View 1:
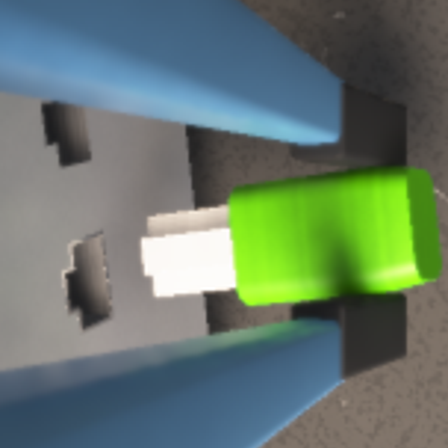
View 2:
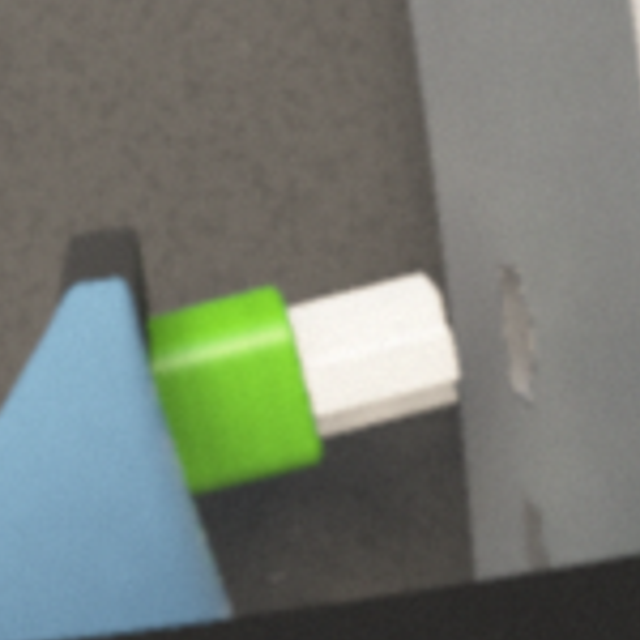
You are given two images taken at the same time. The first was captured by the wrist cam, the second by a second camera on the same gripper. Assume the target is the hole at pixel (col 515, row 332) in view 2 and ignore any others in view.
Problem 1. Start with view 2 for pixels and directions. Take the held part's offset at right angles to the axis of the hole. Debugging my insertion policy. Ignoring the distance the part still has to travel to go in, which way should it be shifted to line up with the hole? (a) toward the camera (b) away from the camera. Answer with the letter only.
a
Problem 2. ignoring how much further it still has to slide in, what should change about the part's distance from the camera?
make it closer
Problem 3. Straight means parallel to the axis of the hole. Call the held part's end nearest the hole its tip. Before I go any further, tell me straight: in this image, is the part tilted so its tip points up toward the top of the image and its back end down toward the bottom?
Yes
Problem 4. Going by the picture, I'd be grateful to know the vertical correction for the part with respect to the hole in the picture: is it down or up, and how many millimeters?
Down, 0.7 mm
